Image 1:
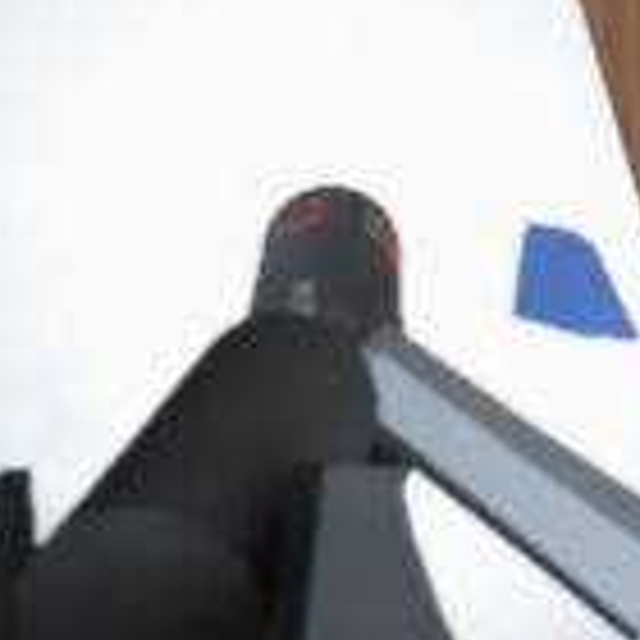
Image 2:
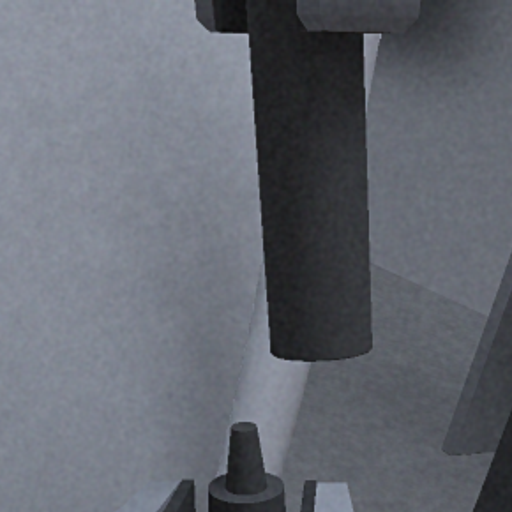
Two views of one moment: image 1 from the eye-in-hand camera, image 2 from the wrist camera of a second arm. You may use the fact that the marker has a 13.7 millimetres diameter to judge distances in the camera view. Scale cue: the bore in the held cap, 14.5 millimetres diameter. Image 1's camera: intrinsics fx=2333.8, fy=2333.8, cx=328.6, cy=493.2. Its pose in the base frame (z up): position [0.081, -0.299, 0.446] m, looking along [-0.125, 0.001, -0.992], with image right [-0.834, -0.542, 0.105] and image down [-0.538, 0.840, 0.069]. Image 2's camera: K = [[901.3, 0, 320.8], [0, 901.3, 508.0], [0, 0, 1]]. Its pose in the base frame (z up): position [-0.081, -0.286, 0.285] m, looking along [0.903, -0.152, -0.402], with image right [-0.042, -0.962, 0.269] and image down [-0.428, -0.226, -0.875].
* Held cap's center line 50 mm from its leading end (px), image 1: (163, 597)
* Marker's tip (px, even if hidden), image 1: (304, 548)
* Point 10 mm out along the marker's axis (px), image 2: (241, 365)
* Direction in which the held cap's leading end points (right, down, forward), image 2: [0.05, 0.93, 0.36]
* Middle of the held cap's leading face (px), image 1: (283, 404)
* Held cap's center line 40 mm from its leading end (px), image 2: (308, 80)

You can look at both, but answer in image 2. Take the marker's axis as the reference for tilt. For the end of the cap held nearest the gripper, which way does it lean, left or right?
left

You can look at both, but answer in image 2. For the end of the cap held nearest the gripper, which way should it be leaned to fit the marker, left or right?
right

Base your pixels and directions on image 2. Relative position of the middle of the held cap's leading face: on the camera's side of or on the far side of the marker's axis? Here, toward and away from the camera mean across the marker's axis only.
Far side

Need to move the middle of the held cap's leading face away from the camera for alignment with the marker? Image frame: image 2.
No
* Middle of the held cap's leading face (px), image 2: (321, 351)
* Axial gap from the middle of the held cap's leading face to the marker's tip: 9.0 mm
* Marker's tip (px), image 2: (244, 426)
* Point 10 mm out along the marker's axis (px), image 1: (300, 586)
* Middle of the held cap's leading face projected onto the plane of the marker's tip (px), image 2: (321, 403)
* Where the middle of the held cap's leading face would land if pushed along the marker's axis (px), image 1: (287, 377)

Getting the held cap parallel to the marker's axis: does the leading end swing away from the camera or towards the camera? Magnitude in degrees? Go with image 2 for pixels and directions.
Away, 6.2 deg

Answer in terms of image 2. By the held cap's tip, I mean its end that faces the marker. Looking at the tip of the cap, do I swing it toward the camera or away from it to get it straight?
Away
